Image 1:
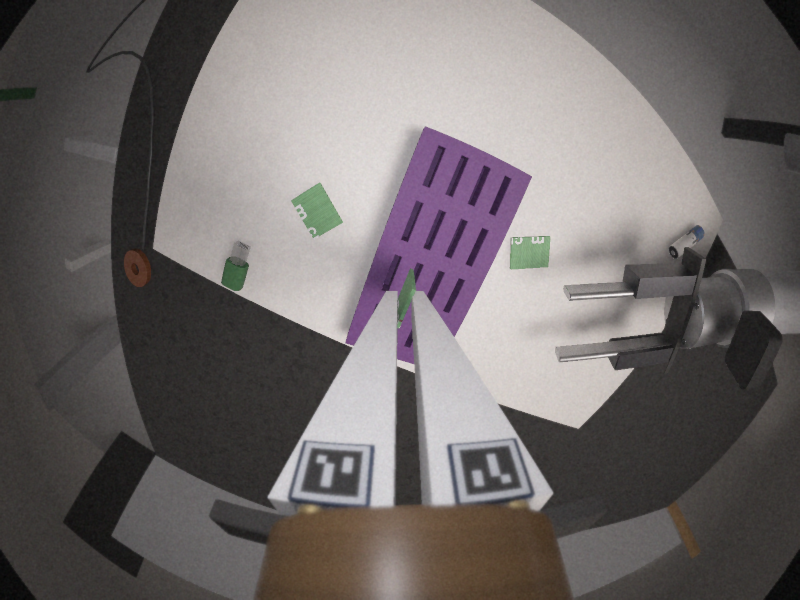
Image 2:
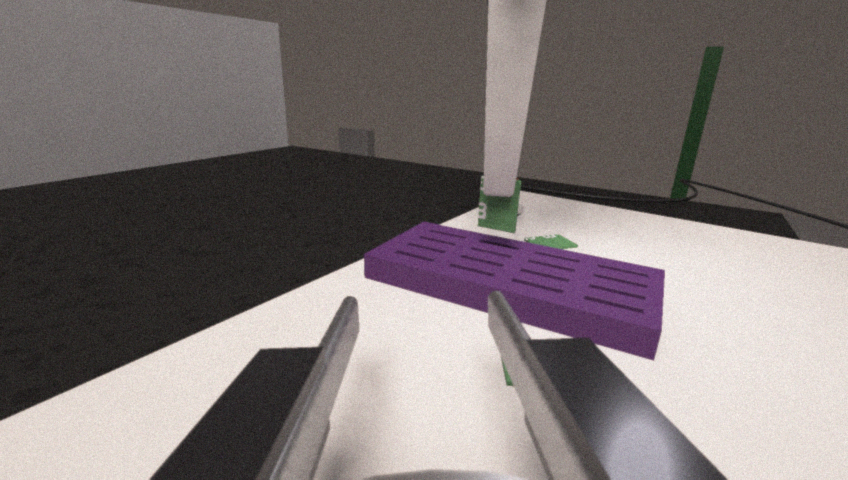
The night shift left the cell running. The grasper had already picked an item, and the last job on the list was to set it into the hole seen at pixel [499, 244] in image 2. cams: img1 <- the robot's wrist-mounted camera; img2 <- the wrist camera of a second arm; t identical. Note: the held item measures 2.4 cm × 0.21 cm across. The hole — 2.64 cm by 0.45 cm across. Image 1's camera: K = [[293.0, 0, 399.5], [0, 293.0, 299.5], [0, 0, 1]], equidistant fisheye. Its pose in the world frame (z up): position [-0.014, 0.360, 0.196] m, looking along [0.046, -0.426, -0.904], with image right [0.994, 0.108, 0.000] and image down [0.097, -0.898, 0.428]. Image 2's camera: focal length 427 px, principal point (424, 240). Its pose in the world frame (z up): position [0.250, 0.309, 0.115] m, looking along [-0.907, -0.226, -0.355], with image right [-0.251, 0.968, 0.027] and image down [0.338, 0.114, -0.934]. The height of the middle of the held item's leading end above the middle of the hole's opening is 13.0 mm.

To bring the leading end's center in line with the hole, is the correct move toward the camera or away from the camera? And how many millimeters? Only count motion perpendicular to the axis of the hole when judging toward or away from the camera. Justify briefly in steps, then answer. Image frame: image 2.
Image 2: leading end at (496, 229), hole at (499, 244)
Image 1: leading end at (404, 285), hole at (391, 274)
Let g be the gap along the axis, d the offset away from image 2's camera, and s the offset to the right in image 2
s ≈ -2.6 mm
In image 2 it looks 9.0 mm out along the axis: 0.93 g + 0.35 d = 9.0
In image 1 it looks 8.8 mm across the axis (right is positive): -1.0 d - 0.04 s = 8.8
Solving: g = 13.0 mm, d = -8.7 mm
So: away, 8.7 mm

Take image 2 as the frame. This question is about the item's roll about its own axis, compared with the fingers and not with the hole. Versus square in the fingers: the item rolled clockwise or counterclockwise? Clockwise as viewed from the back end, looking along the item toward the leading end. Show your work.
Across its leading end, its midline runs from (478, 226) to (515, 233)
Square in the fingers, that would run from (476, 228) to (515, 230)
So it's rolled about 21° clockwise
So: clockwise

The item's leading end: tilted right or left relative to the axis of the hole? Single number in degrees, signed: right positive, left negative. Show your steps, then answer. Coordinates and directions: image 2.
Leading end at (496, 229)
20 mm back along its center line: (499, 198)
If it were straight, that would be at (499, 198)
The difference has a component of 0.0 px right
At about 1.68 px/mm, that's 0.0 / 1.68 = 0.0 mm
Its back end leans asin(0.0 / 20) = 0° that way
So: 0

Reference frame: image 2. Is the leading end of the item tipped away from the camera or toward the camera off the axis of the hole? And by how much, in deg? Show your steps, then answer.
If it were straight, the item would be seen about 71° from end-on
It's seen about 71° from end-on
Its back end leans 71 - 71 = 0°
So: 0°

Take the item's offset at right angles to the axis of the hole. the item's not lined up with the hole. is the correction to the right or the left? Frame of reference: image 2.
to the right

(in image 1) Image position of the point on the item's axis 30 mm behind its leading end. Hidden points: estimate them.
(405, 307)

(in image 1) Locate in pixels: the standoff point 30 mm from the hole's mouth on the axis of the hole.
(389, 292)

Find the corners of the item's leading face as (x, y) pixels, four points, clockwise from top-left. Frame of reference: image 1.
(410, 268), (413, 269), (399, 302), (396, 301)

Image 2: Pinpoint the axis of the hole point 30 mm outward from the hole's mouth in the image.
(503, 199)

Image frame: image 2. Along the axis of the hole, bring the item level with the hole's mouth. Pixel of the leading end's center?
(494, 248)

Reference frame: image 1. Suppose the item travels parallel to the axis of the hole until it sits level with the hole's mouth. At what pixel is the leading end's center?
(404, 278)

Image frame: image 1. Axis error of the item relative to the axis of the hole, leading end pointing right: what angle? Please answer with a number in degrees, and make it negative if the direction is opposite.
0
